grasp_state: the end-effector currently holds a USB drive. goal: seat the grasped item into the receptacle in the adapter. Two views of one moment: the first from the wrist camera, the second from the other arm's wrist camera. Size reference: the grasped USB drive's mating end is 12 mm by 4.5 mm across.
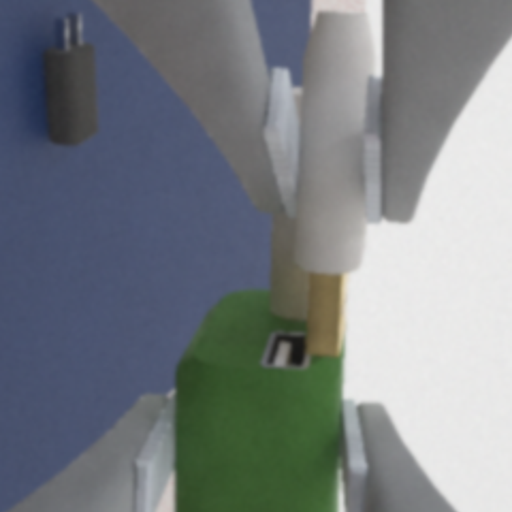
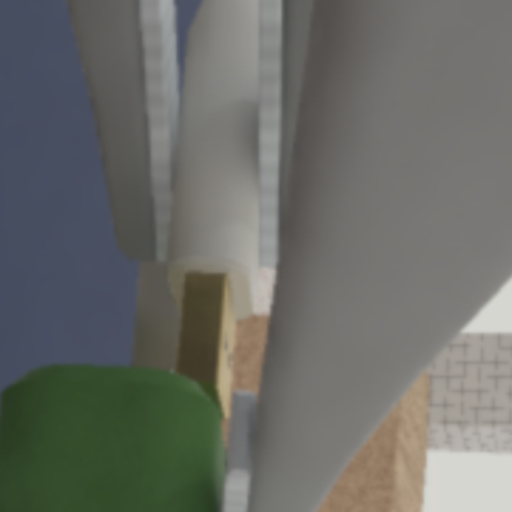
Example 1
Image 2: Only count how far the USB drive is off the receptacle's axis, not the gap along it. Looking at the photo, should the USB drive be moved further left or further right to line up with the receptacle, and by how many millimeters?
Further left, 5.2 mm

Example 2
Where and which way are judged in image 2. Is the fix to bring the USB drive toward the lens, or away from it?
Toward the lens, 3.0 mm.

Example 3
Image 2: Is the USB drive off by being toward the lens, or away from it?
Away from the lens, 3.0 mm.

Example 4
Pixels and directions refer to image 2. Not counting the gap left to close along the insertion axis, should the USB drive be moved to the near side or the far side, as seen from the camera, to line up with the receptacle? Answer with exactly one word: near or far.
near
